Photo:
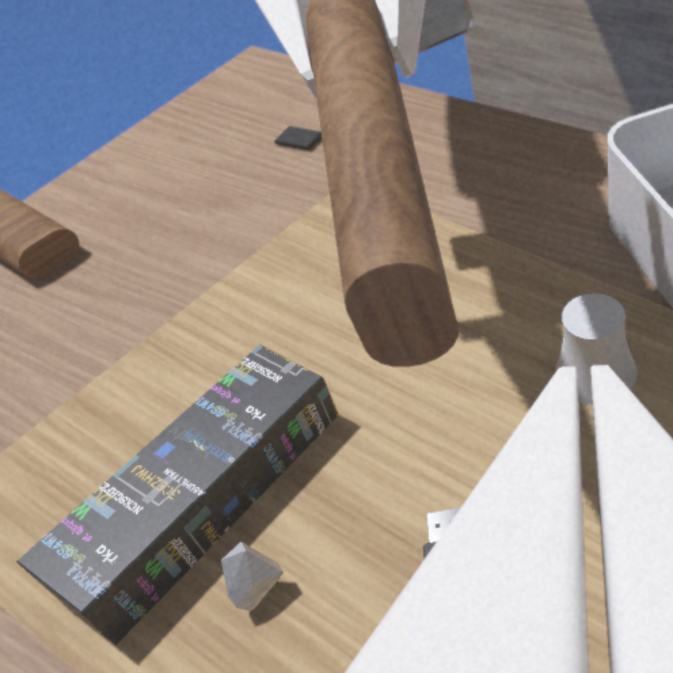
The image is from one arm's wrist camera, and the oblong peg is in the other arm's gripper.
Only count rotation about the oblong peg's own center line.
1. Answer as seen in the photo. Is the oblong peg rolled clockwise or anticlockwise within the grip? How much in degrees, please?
Clockwise, 9°
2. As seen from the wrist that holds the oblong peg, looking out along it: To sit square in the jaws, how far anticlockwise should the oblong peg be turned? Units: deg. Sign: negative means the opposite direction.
-9
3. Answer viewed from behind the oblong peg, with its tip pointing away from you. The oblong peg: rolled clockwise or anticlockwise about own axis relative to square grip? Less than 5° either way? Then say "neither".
Anticlockwise
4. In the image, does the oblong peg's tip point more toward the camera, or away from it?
Toward
